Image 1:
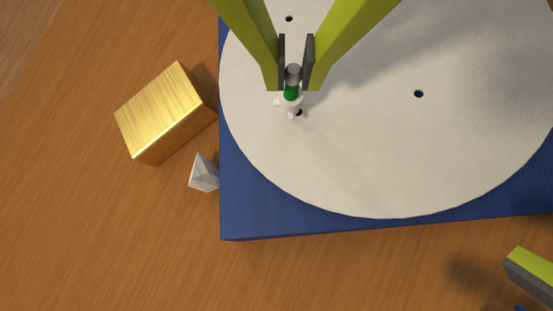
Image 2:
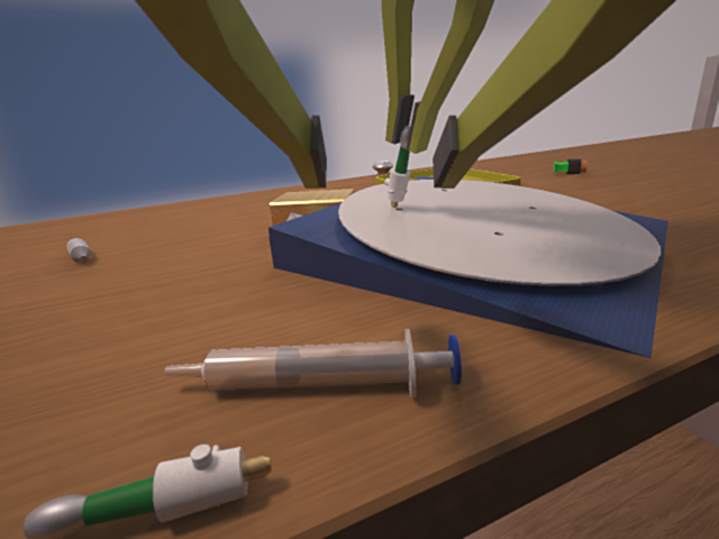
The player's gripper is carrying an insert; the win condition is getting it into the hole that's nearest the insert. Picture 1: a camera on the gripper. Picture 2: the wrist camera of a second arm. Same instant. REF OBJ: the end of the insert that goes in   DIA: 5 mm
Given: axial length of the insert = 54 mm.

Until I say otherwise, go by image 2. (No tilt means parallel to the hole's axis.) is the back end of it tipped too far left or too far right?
right

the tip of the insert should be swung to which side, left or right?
right

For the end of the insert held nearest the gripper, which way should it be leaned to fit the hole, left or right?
left

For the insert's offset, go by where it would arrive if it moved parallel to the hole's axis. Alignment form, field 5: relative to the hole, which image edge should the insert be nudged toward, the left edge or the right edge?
Right edge

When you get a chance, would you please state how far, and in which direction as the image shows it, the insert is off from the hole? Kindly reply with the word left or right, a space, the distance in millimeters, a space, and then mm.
left 4.0 mm

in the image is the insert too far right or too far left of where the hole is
too far left

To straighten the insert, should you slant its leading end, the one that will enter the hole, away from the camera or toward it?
toward

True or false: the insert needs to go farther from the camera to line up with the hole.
False

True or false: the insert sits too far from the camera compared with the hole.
True
